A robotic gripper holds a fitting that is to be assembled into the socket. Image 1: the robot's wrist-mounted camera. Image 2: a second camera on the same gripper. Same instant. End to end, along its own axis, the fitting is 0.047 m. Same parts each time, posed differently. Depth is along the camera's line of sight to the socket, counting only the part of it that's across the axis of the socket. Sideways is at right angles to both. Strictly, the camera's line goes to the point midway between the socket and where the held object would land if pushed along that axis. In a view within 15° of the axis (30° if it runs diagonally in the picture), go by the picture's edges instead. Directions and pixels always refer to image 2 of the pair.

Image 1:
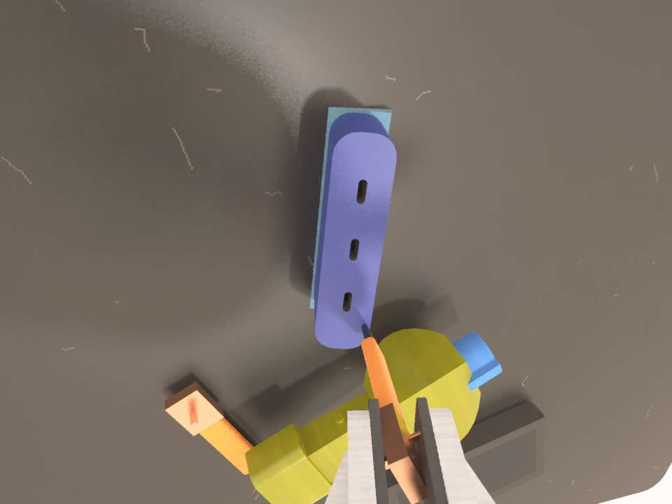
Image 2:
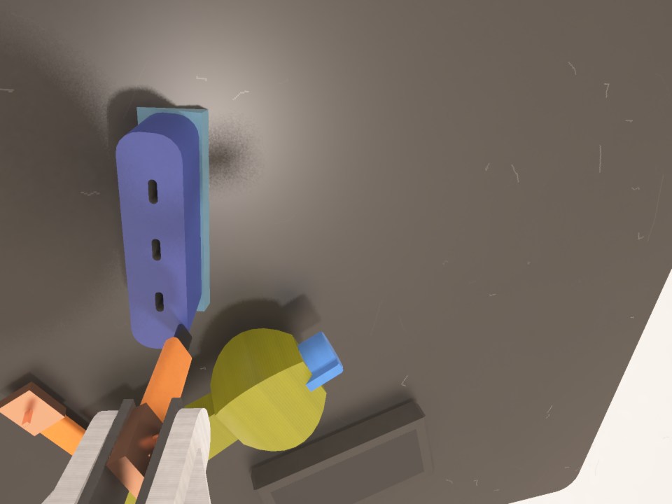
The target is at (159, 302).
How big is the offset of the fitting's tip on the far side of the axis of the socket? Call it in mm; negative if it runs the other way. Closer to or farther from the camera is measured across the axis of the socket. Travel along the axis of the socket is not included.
5.5
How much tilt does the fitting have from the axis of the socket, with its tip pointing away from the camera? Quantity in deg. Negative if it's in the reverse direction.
6
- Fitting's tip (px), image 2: (185, 331)
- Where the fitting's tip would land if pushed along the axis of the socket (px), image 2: (185, 331)
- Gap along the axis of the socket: 0.3 mm

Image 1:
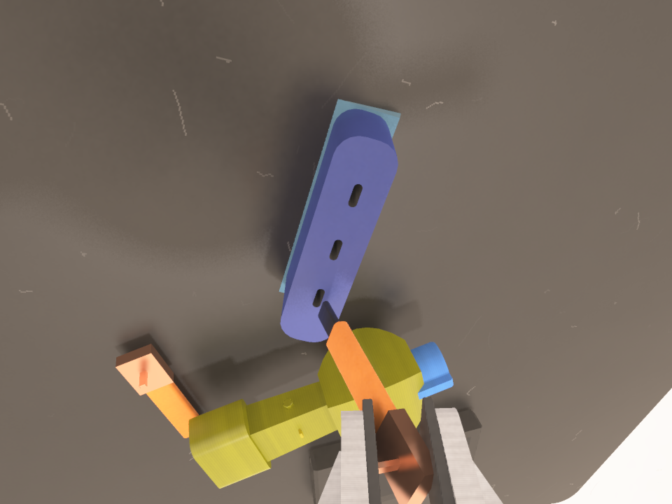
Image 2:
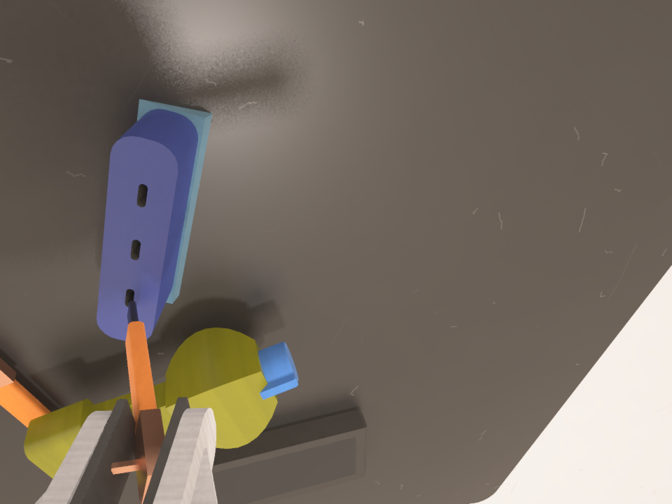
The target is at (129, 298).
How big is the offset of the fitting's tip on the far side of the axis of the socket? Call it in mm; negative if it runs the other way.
0.4
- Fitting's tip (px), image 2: (131, 309)
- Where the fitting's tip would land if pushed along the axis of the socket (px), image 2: (135, 302)
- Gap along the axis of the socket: 2.7 mm

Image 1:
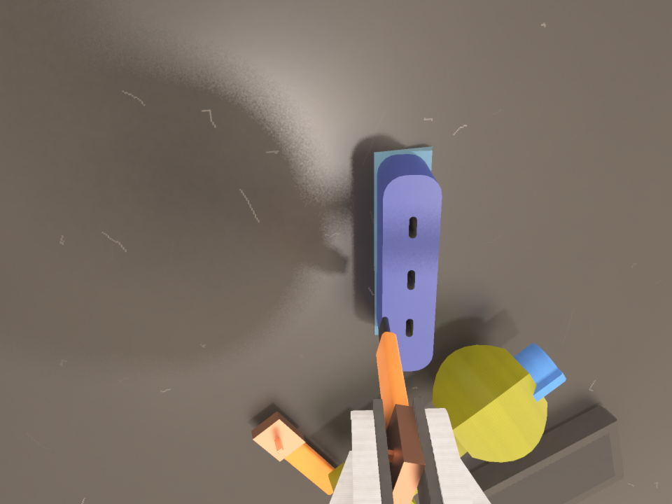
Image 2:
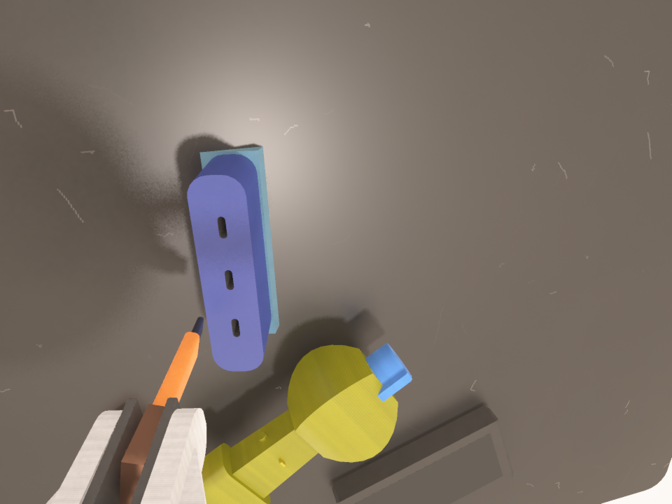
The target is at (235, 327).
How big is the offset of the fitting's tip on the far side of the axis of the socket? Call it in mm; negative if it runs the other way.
-1.3
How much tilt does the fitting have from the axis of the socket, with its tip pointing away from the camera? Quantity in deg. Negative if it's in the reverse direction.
0
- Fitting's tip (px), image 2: (200, 325)
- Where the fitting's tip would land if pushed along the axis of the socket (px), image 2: (205, 313)
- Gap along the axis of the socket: 5.4 mm

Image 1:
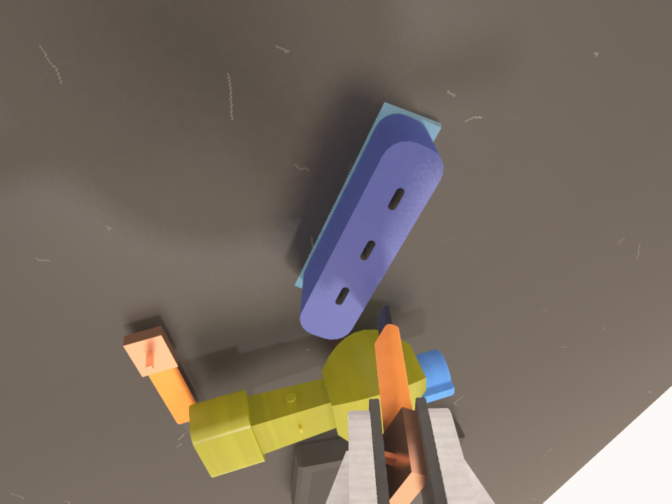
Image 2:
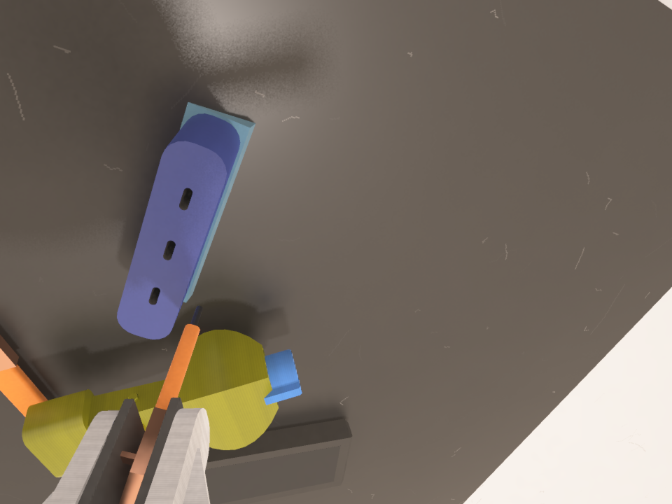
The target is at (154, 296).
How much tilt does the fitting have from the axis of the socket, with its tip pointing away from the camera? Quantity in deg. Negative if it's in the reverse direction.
0
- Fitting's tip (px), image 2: (197, 313)
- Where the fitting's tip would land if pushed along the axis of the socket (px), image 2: (198, 310)
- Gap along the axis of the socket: 1.1 mm
